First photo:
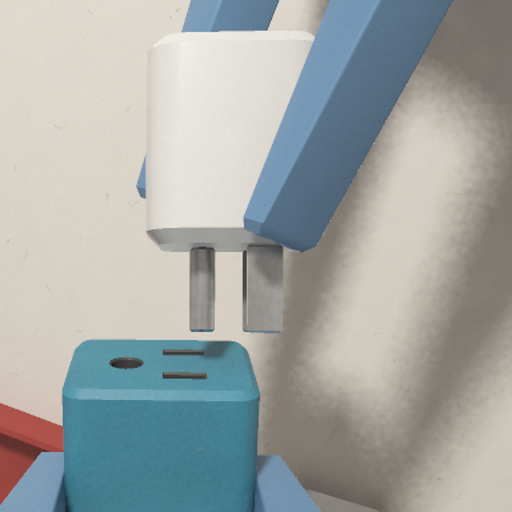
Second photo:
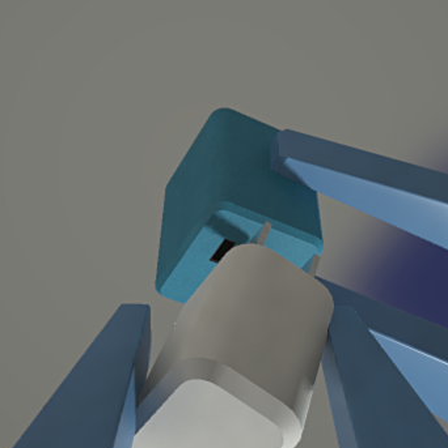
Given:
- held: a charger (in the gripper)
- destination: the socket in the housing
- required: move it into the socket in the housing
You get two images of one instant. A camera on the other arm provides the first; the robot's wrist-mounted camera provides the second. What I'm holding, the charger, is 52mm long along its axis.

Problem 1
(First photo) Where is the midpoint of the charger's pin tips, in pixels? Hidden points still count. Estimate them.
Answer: [233, 332]
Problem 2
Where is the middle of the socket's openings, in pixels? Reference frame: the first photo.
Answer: [157, 363]
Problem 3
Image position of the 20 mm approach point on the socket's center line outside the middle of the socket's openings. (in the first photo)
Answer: [158, 261]
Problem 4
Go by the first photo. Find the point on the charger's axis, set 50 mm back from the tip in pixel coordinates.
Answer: [235, 63]
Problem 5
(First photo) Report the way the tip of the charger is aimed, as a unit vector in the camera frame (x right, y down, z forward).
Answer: [0.00, 1.00, 0.00]
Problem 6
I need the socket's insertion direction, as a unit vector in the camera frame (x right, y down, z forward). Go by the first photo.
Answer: [0.00, 0.95, 0.30]
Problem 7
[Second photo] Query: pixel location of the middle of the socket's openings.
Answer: [236, 274]
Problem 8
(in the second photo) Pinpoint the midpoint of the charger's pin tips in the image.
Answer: [273, 260]
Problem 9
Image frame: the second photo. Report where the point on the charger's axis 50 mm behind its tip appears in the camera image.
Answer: [207, 432]
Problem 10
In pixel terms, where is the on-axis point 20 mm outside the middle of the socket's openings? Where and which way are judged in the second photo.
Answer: [236, 340]
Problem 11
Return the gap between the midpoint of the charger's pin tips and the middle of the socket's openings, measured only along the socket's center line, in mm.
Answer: 7.0 mm
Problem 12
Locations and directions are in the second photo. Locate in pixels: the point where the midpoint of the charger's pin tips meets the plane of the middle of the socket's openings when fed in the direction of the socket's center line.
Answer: [272, 239]
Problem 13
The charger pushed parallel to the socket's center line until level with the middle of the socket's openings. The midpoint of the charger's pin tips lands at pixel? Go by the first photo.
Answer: [232, 367]
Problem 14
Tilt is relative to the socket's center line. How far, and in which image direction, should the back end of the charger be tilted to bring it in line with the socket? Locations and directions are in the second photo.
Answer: 15.1° to the right
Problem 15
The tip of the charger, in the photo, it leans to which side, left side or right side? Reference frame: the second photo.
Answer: right
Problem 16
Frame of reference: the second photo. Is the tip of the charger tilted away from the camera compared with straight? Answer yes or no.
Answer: yes
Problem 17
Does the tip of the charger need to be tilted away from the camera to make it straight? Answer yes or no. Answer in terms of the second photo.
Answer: no
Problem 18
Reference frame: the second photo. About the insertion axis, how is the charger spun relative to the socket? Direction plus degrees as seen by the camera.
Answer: CW 2.1°
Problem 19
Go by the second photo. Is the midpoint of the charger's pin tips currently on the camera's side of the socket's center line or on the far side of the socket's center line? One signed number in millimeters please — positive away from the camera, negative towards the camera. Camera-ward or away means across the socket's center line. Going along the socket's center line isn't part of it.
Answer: -11.4
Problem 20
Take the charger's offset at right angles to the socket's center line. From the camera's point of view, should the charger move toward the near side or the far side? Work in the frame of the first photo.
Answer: Toward the far side.
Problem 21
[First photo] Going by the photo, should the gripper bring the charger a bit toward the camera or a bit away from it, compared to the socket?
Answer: A bit away from the camera, 1.2 mm.
